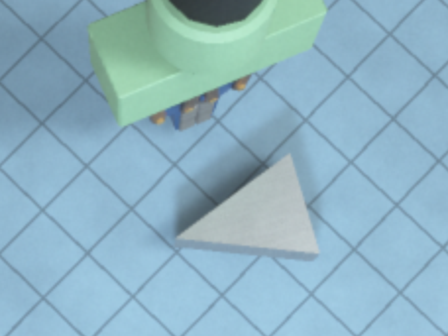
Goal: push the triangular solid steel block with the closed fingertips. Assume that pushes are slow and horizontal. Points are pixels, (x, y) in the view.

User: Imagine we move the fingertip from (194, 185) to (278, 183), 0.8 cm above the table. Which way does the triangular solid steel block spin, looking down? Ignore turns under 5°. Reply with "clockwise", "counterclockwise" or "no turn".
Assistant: clockwise
